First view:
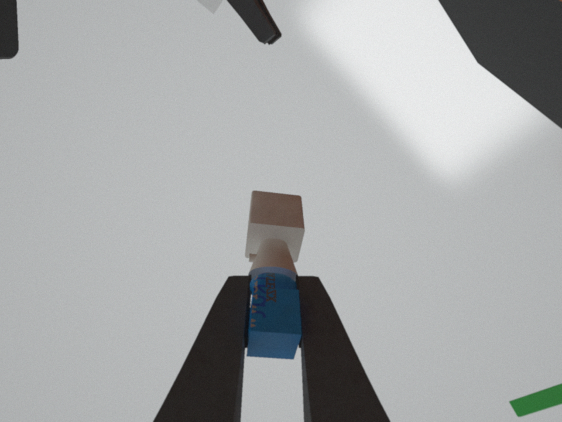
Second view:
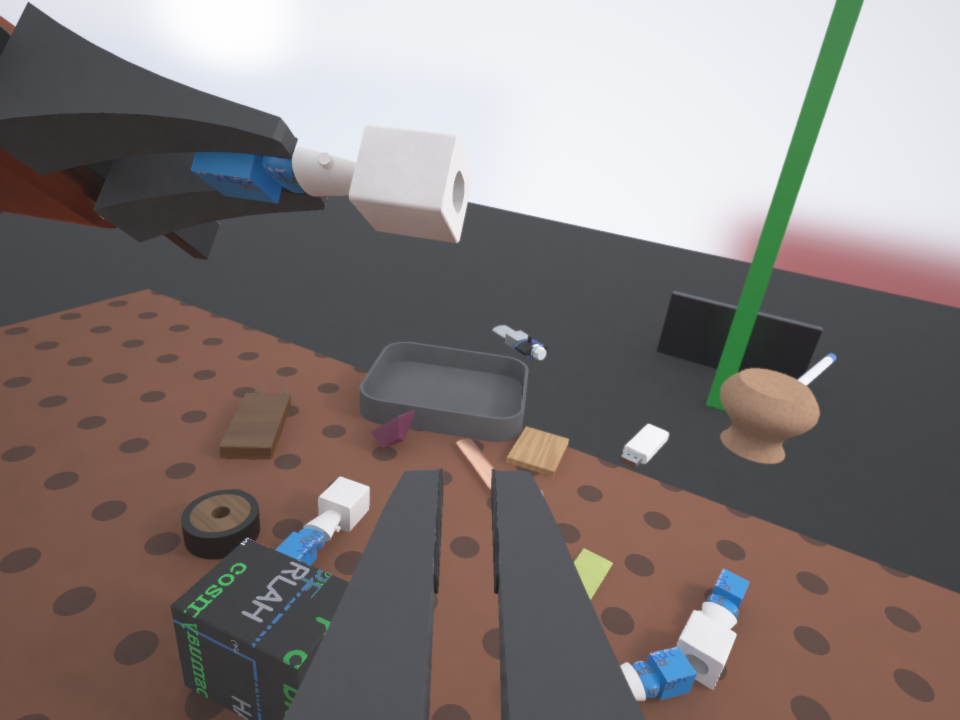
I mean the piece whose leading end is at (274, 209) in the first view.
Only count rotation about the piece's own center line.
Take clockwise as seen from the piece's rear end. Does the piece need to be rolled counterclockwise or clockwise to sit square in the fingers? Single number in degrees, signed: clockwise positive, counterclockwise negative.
-7
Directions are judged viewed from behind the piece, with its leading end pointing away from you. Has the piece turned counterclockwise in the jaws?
no
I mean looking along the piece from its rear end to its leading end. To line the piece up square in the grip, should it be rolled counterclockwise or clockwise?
counterclockwise
